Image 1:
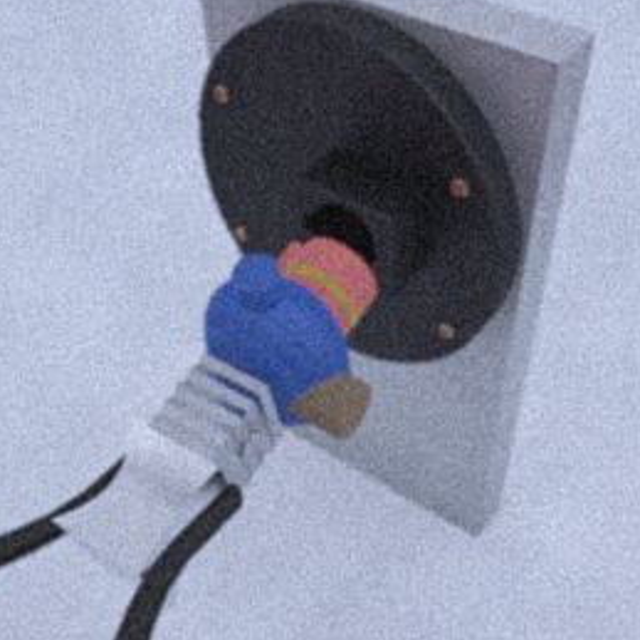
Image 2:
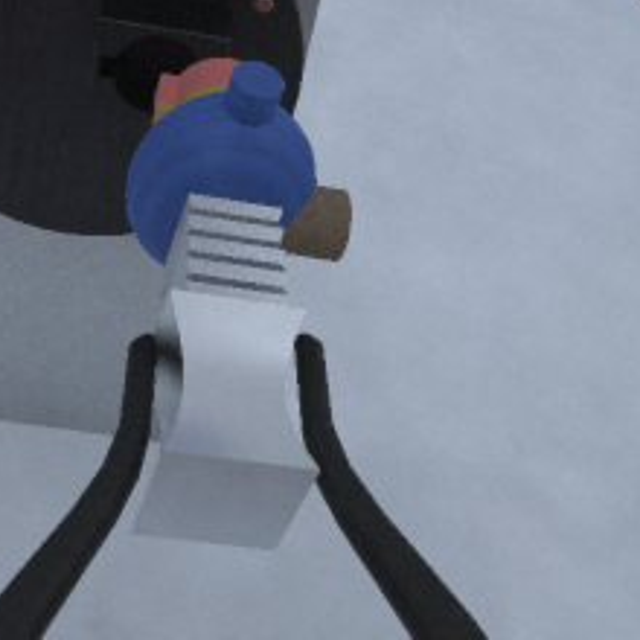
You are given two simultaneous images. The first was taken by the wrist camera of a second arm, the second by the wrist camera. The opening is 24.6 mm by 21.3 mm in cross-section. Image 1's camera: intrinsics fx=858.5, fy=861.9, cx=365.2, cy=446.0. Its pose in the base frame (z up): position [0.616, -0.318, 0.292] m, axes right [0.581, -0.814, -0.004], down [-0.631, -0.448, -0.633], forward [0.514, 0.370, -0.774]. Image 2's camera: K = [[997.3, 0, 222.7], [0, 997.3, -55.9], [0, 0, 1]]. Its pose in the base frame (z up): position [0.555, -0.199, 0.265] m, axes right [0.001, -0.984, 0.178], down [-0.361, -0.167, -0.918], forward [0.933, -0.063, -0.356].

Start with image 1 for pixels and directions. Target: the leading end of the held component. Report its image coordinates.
x=341, y=269

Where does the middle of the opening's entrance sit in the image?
x=343, y=238

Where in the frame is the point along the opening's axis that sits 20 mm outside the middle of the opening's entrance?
x=297, y=278

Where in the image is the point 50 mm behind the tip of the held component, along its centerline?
x=220, y=428

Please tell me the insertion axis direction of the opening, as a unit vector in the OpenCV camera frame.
[0.58, -0.63, 0.51]

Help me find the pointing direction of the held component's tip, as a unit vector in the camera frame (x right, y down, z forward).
[0.53, -0.78, 0.35]

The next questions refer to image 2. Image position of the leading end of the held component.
x=220, y=92

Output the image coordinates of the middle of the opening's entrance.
x=157, y=75

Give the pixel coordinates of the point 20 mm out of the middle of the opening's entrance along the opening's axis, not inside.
x=151, y=119

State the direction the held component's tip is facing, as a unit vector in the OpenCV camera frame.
[-0.01, -0.56, 0.83]

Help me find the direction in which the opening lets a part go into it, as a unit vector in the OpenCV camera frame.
[0.00, -0.36, 0.93]

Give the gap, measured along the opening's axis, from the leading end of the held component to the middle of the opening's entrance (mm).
19.2 mm

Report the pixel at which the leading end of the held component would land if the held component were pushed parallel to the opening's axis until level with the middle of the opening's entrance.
x=220, y=52

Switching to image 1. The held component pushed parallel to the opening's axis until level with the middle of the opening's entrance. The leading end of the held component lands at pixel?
x=386, y=229

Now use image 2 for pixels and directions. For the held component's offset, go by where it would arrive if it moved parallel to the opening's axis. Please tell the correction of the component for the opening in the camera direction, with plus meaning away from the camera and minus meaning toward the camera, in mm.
+7.3 mm

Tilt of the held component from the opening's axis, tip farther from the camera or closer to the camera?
closer

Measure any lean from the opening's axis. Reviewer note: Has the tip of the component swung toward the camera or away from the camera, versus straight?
The tip has swung 13° toward the camera.

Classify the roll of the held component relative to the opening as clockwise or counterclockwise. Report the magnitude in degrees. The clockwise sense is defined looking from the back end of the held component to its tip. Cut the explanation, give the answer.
clockwise, 4°
